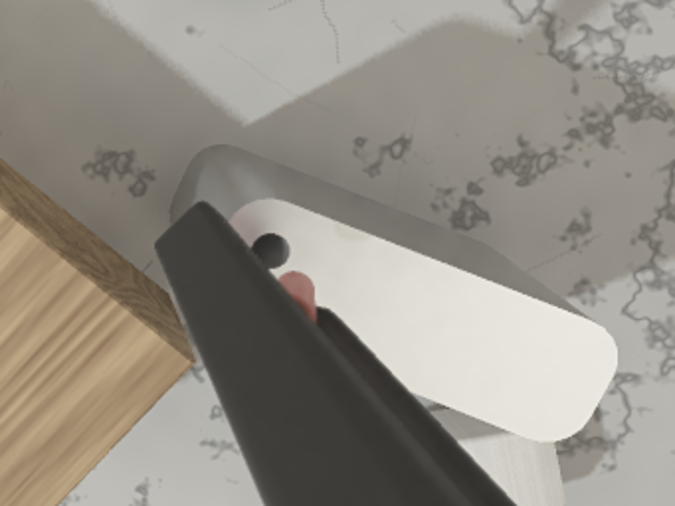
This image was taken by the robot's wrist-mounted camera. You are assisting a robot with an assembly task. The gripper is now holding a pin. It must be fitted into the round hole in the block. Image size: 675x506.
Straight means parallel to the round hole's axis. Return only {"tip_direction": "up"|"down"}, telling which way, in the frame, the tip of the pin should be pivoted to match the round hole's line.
{"tip_direction": "up"}
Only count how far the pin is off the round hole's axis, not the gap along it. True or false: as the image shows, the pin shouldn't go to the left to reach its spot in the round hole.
False
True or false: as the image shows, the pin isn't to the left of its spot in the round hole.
True
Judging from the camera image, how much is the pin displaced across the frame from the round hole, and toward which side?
1 mm toward the right
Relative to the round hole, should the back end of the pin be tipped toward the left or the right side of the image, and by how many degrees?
Toward the right side, 14.4 degrees
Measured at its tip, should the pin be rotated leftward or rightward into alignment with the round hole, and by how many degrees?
Leftward, 14.4°
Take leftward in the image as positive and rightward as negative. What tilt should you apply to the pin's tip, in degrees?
14.4°
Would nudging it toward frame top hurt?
No
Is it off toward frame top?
No
